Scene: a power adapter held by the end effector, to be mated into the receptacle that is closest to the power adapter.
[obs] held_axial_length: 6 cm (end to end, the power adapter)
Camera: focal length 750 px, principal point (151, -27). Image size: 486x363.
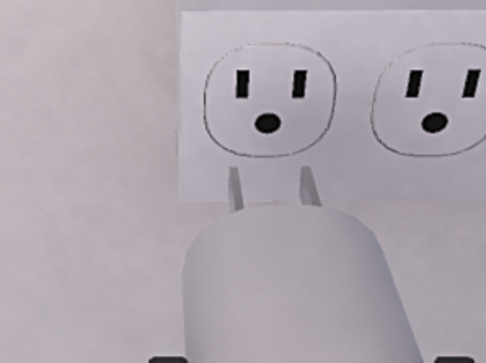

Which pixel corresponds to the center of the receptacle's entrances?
(269, 102)
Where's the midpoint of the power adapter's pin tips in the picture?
(266, 201)
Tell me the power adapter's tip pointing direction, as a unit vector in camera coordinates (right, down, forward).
[0.00, -0.42, 0.91]
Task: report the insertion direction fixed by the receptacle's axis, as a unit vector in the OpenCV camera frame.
[0.01, -0.46, 0.89]
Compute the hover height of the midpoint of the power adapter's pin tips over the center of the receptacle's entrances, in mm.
36.3 mm
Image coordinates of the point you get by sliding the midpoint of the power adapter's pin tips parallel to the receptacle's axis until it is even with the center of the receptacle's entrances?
(245, 83)
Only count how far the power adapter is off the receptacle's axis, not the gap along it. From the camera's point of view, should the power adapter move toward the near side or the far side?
Toward the far side.
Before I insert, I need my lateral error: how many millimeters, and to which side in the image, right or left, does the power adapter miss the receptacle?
4.4 mm, left
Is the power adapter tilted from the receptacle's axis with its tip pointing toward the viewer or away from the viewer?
Away
